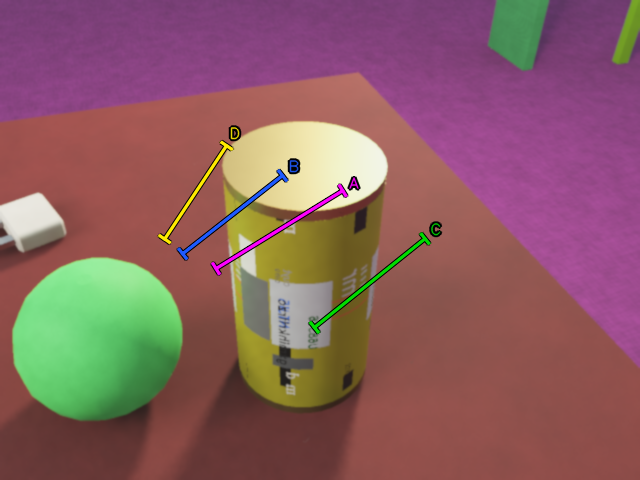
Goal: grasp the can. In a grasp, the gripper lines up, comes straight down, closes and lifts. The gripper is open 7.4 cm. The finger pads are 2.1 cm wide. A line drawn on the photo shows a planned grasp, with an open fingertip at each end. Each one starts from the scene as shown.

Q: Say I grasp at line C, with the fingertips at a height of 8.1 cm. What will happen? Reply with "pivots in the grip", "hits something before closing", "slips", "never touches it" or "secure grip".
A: slips

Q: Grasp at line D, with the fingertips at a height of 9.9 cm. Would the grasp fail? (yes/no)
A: yes
